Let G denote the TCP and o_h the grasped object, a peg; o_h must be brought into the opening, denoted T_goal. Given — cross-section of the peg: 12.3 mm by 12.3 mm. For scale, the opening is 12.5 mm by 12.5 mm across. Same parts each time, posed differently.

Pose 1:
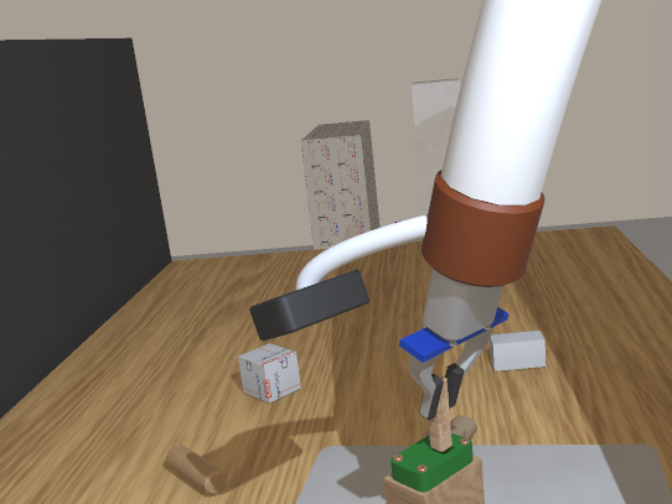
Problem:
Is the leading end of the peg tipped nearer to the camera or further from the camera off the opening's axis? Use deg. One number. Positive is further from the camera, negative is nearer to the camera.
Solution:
4.5
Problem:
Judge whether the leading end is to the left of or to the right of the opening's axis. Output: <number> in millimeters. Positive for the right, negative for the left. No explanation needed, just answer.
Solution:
-1.2
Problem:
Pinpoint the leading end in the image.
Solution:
[441, 446]
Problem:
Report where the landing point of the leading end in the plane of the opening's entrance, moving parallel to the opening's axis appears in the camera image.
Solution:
[441, 447]

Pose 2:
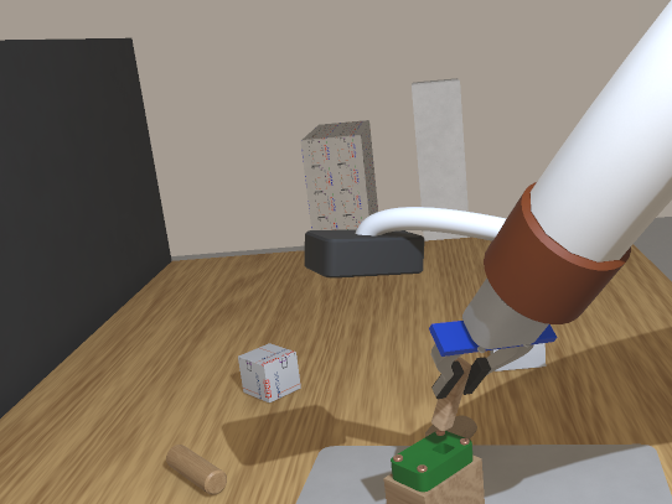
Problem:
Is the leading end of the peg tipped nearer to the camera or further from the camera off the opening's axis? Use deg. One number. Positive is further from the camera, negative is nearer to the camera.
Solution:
12.6
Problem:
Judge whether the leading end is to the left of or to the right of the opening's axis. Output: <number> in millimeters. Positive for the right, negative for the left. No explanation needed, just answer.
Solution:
0.2
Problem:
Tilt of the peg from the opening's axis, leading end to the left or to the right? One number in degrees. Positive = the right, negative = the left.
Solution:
-17.0
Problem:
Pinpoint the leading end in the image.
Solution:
[441, 424]
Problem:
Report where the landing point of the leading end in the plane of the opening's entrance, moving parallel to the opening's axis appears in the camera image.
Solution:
[443, 447]

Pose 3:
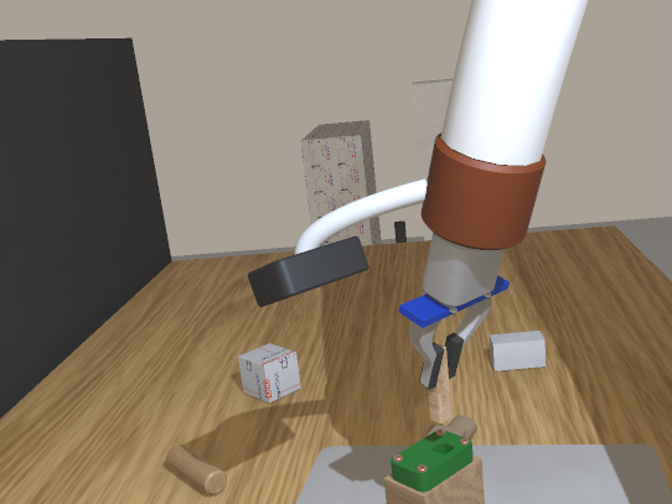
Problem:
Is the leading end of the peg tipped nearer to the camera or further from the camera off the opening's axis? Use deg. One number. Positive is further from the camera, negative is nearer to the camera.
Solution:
0.0
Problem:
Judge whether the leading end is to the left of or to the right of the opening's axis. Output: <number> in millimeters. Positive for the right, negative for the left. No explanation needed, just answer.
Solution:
0.0
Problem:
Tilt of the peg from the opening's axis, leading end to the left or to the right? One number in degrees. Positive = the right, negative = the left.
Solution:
0.0
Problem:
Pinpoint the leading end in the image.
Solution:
[440, 419]
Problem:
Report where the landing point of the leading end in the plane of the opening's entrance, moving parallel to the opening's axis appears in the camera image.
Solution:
[443, 448]
